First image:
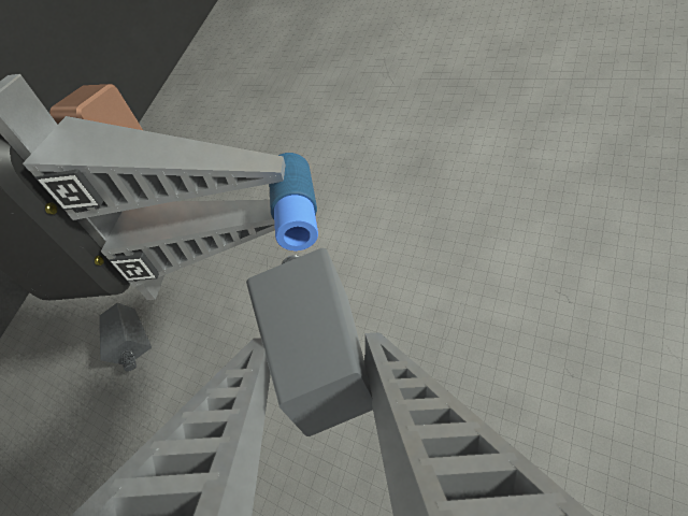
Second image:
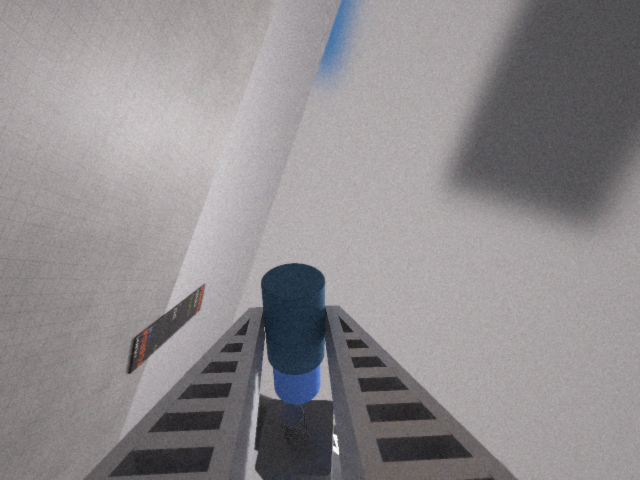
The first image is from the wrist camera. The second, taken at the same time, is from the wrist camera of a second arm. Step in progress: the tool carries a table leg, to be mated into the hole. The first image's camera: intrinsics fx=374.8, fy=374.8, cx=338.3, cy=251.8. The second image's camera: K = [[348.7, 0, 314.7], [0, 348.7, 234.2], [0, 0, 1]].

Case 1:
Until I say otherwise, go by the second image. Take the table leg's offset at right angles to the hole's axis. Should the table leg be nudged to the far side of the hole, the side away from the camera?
Yes
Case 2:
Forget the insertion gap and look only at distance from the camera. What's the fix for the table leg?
Move it away from the camera.
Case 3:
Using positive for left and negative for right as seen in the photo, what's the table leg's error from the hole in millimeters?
+2.9 mm
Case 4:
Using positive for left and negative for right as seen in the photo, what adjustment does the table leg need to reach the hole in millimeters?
-2.9 mm
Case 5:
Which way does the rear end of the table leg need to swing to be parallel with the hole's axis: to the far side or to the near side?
near side
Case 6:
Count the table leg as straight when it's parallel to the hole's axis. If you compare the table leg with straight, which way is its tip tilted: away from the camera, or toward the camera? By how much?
Toward the camera, 7 degrees
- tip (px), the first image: (293, 264)
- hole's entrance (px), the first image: (297, 236)
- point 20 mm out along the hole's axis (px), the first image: (301, 273)
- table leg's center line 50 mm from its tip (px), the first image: (321, 372)
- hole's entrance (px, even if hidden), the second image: (297, 384)
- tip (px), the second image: (291, 413)
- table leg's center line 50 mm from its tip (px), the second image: (307, 472)
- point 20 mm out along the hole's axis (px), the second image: (298, 419)
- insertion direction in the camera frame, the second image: [-0.01, -0.89, -0.45]
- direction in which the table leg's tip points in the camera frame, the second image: [-0.11, -0.83, -0.55]
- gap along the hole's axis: 12.2 mm
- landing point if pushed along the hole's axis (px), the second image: (290, 392)
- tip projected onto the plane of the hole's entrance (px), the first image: (291, 242)
